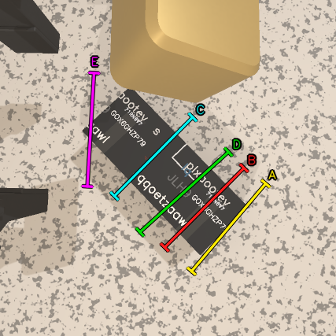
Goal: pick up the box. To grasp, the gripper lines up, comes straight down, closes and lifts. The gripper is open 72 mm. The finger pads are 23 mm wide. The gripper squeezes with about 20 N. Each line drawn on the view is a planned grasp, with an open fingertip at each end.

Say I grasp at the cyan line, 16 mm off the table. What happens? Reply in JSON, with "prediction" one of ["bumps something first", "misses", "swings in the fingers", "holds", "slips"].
{"prediction": "holds"}
